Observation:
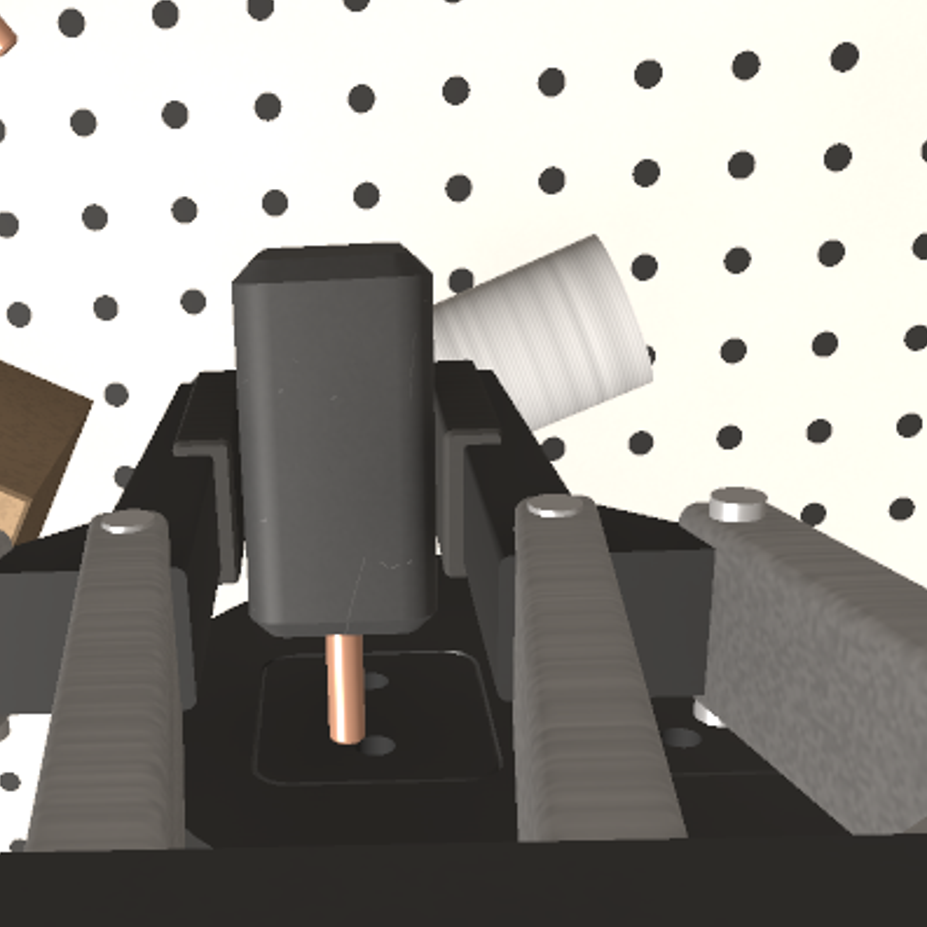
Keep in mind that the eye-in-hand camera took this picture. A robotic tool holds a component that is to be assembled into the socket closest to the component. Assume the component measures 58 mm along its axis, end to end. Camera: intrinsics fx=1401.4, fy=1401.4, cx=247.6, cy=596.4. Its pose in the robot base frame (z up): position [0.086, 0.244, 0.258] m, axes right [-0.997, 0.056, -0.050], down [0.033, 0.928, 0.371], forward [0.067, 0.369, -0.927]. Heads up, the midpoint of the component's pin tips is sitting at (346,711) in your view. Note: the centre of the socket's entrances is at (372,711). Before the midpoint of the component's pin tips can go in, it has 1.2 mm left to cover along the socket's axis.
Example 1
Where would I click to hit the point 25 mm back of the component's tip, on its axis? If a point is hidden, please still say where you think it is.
(340,524)
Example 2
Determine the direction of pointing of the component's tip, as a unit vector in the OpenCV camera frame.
[0.05, 0.96, 0.28]
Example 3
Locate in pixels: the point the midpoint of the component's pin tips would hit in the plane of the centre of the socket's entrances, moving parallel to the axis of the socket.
(347,719)
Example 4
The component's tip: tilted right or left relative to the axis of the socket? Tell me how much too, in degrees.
0°
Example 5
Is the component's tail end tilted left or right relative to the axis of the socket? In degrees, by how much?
0°
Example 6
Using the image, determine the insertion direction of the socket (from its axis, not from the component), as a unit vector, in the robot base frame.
[0.00, 1.00, 0.00]
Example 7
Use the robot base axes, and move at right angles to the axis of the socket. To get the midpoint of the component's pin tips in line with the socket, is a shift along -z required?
Yes
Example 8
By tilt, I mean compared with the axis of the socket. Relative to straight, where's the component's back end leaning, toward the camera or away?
It's leaning away from the camera.
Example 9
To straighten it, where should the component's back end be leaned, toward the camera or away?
It should be leaned toward the camera.
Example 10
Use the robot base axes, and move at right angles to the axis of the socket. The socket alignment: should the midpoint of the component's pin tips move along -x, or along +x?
-x
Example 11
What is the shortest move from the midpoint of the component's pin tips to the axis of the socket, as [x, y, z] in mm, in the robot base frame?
[-3.4, 0.0, -2.1]
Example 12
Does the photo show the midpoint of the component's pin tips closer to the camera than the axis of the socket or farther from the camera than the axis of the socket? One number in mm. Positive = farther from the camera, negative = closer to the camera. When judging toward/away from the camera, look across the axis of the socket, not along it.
-2.2
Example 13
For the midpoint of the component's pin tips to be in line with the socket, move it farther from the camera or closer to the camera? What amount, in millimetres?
2.2 mm farther
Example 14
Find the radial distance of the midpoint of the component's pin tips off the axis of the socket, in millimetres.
4.0
